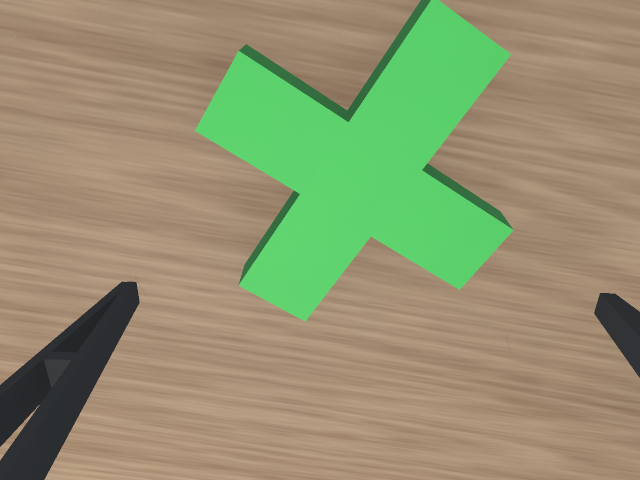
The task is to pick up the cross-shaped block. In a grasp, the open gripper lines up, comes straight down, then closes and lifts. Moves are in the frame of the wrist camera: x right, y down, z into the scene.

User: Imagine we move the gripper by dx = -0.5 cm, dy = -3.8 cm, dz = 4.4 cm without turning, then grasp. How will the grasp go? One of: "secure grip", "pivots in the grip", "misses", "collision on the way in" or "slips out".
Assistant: misses

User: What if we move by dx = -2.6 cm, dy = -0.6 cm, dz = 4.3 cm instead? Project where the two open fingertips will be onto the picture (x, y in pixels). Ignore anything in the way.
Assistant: (102, 260) and (444, 268)

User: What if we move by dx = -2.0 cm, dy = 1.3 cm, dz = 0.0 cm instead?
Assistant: (55, 346) and (513, 358)

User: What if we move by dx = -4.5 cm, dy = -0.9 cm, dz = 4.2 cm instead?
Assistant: (42, 250) and (386, 258)

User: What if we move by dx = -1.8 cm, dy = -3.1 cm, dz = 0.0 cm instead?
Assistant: (63, 164) and (521, 173)

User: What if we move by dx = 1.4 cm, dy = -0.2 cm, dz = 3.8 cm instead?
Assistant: (223, 274) and (577, 282)

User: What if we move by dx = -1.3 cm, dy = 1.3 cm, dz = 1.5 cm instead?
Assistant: (109, 336) and (518, 346)
